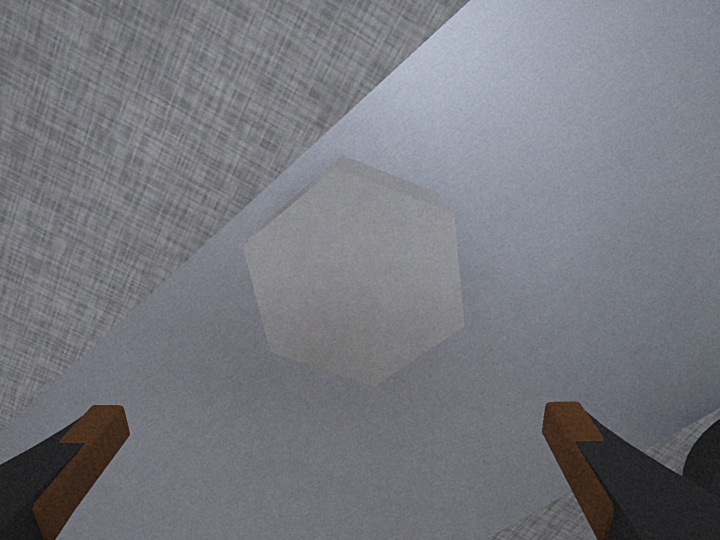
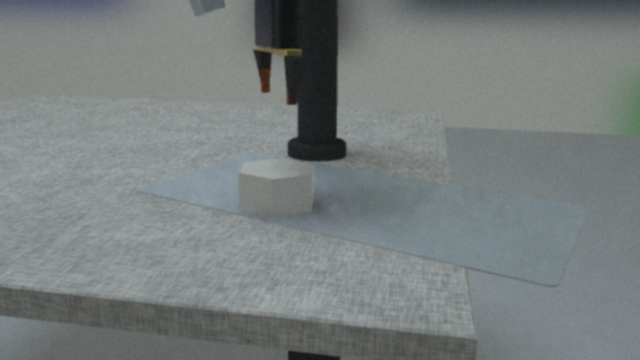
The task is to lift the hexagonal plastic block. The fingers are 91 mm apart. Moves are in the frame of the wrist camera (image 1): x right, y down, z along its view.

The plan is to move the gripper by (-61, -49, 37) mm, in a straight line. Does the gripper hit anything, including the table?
No

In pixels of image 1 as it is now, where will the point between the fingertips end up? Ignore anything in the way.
(138, 215)

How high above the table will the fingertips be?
67 mm

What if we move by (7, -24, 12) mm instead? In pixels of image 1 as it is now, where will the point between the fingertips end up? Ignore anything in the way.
(364, 303)

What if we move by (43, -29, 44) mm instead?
(476, 280)
